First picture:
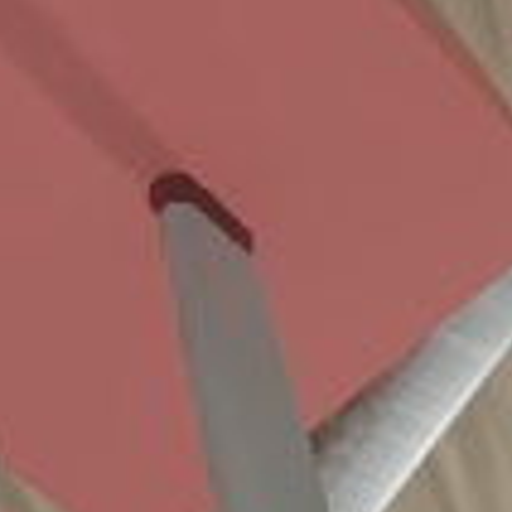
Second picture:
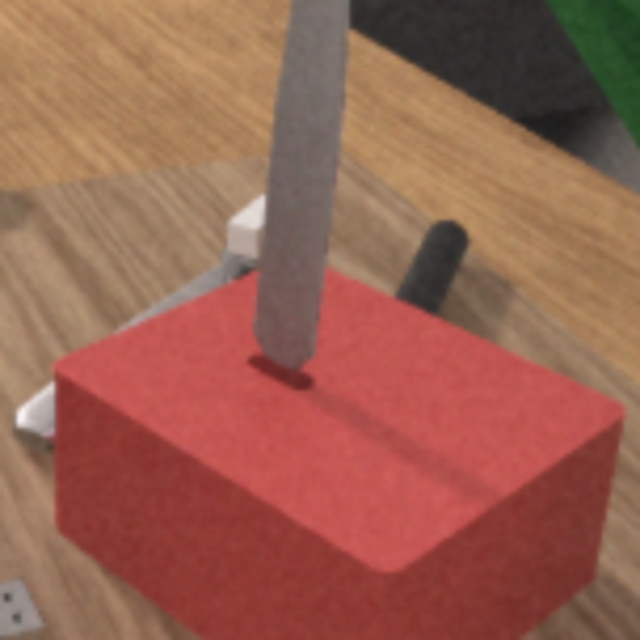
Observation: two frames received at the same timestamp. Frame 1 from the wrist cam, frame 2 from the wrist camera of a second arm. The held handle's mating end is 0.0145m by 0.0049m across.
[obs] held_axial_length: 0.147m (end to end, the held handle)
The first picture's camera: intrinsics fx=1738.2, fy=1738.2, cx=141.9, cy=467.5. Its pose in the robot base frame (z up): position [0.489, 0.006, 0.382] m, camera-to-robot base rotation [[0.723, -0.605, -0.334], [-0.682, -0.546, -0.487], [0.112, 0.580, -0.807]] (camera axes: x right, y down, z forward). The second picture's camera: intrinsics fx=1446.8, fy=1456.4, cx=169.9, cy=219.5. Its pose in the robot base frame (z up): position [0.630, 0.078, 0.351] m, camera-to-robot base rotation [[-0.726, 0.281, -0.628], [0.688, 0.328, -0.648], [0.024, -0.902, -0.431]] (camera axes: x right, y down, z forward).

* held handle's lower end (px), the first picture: (204, 232)
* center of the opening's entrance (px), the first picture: (201, 221)
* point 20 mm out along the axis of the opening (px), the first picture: (227, 308)
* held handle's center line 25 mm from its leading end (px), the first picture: (231, 338)
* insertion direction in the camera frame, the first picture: [-0.11, -0.58, 0.81]
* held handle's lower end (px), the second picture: (281, 359)
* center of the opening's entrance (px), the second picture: (280, 371)
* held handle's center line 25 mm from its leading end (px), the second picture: (293, 247)
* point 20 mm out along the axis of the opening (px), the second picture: (286, 281)
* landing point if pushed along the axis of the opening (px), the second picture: (280, 371)
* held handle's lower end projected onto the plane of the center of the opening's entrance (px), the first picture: (201, 221)

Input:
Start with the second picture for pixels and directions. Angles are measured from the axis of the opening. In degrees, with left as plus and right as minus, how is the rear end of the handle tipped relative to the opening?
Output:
-2°

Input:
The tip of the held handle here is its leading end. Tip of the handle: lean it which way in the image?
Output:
Right

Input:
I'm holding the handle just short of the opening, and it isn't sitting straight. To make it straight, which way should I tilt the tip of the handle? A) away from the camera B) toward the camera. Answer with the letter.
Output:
B

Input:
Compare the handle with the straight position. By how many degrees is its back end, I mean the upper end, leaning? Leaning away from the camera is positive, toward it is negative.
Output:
-2°
